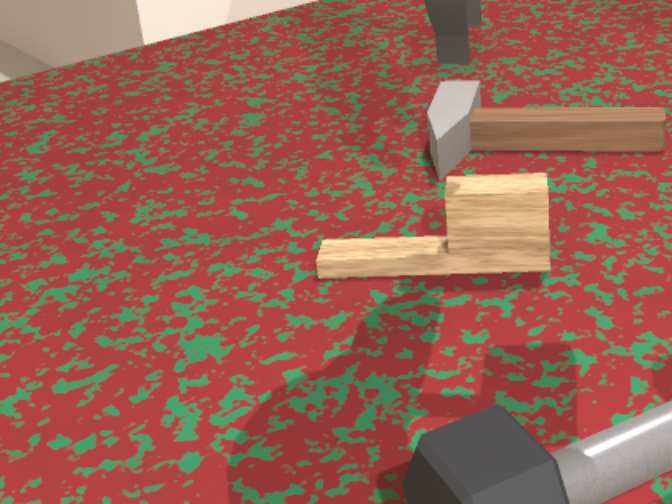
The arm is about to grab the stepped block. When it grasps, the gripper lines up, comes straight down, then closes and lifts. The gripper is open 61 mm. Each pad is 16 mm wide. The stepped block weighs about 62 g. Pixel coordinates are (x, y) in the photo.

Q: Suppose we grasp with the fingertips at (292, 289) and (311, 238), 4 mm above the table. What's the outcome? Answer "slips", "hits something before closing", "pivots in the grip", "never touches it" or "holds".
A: never touches it
